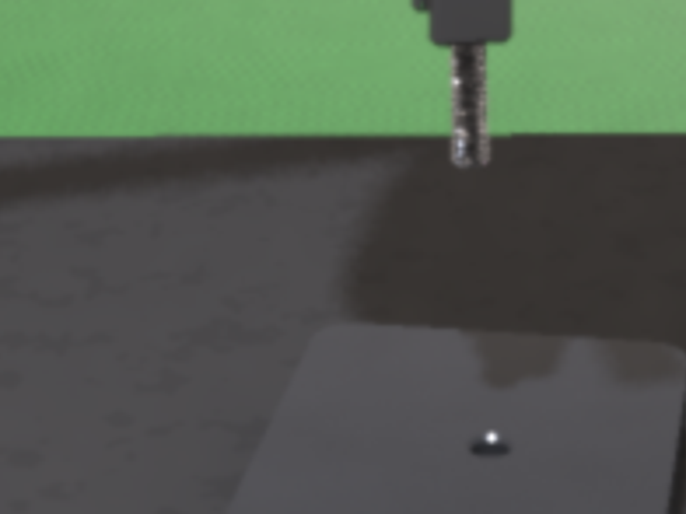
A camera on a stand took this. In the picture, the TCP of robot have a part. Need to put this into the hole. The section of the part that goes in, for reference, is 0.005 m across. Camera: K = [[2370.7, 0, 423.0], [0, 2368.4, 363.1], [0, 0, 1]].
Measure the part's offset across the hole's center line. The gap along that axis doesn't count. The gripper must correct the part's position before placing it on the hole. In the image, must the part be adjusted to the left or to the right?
To the right
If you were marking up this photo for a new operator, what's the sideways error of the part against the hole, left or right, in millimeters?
Left, 3 mm
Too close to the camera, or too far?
Too close.
